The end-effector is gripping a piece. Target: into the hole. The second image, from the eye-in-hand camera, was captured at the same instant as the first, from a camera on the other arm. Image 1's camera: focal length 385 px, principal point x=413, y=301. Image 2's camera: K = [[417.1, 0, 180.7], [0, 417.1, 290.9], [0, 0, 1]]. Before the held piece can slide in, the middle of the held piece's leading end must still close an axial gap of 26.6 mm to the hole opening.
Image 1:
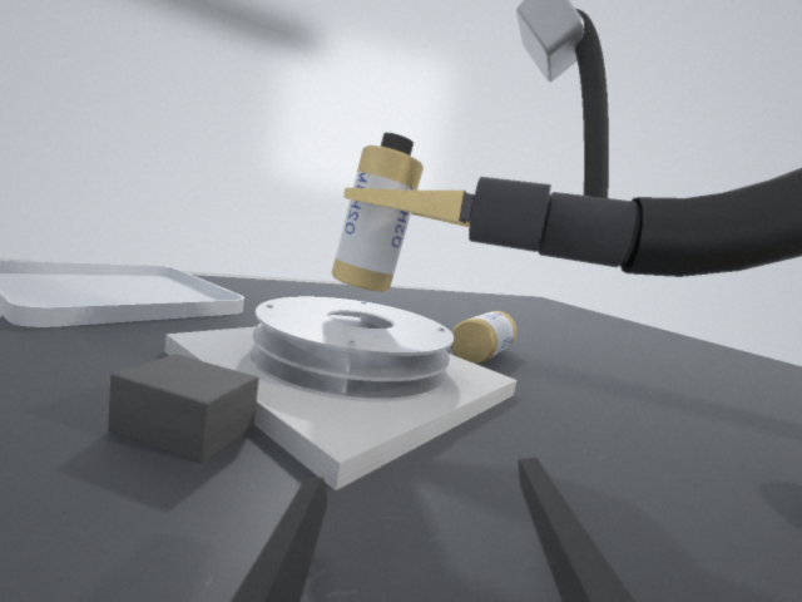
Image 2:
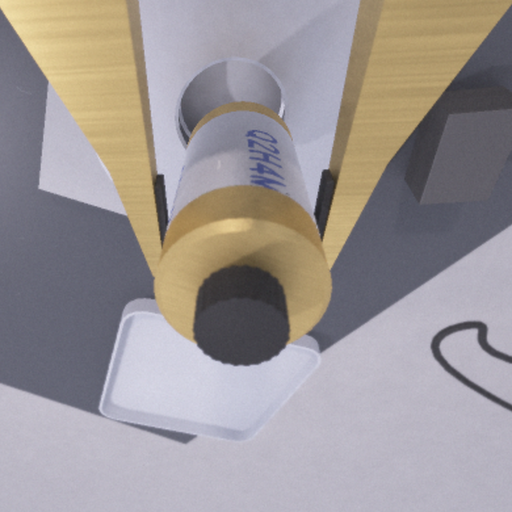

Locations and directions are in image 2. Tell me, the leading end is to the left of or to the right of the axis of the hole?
Right

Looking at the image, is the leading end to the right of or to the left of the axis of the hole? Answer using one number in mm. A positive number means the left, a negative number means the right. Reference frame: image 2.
-3

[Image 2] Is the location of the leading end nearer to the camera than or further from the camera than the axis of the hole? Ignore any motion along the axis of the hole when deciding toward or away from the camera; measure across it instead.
Further

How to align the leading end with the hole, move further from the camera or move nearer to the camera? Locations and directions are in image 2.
Nearer

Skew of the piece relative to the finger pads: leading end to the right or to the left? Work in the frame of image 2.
Right

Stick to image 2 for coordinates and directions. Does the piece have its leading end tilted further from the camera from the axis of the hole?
Yes

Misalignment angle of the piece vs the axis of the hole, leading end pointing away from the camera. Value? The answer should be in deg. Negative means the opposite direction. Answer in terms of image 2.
6

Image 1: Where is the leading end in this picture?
x=360, y=283

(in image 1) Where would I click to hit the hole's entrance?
x=361, y=318

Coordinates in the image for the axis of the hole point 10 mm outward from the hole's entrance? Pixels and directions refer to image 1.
x=363, y=305

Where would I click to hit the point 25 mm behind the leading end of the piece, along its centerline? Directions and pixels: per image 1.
x=368, y=250

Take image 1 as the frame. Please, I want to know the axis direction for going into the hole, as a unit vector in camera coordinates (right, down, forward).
[-0.18, 0.97, 0.17]

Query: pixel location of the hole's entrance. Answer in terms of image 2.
x=231, y=119

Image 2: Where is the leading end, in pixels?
x=239, y=155

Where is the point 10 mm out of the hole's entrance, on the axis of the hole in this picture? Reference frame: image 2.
x=231, y=128

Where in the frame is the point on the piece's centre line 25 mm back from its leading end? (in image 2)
x=239, y=181

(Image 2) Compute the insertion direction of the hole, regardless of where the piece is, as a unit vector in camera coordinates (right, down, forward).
[0.07, -0.71, 0.70]

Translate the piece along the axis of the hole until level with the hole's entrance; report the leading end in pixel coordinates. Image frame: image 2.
x=237, y=128

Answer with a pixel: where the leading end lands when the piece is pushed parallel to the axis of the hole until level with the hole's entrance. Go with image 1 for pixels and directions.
x=354, y=318

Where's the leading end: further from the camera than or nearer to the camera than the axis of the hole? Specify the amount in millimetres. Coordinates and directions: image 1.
1 mm nearer
